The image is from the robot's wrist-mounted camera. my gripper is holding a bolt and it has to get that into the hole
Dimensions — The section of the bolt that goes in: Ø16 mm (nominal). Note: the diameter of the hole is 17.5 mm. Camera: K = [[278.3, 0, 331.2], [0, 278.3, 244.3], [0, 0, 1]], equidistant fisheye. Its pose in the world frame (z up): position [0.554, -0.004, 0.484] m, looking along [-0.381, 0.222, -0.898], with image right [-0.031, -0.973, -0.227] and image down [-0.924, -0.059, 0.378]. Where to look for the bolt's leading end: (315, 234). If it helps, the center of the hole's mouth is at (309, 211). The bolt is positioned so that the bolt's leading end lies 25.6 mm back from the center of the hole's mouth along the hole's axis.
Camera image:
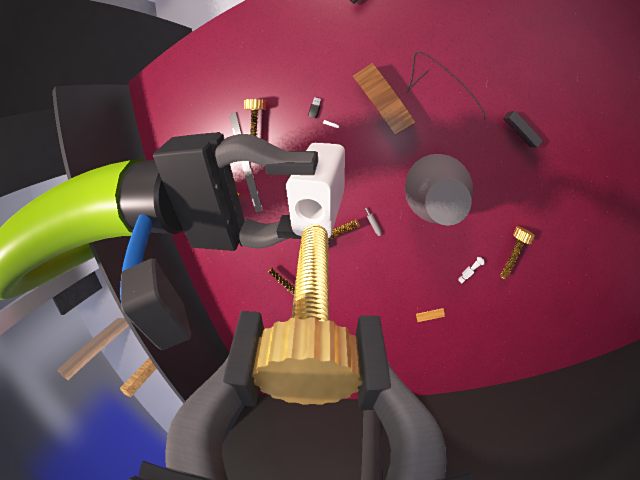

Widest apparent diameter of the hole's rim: 26 px
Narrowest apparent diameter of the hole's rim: 19 px
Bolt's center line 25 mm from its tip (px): (313, 261)
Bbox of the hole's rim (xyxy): [297, 200, 322, 220]
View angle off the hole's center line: 42 deg
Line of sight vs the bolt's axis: 33 deg
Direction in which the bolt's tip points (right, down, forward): [-0.01, -0.58, 0.82]
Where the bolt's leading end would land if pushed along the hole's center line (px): (324, 208)
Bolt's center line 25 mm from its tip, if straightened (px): (303, 266)
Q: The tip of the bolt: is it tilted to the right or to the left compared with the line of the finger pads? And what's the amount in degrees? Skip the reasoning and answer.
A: 0 deg
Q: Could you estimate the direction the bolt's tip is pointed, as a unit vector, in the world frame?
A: [0.22, 0.23, -0.95]
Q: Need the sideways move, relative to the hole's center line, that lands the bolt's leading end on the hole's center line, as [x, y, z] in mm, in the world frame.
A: [-2.3, 10.5, -1.0]
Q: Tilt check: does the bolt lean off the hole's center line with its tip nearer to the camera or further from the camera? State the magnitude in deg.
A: 14 deg further
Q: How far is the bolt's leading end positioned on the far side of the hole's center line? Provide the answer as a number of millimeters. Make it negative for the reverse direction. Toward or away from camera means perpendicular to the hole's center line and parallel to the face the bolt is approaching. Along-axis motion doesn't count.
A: -6.7
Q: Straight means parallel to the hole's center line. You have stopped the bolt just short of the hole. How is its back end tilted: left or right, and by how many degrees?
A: Right, 8°
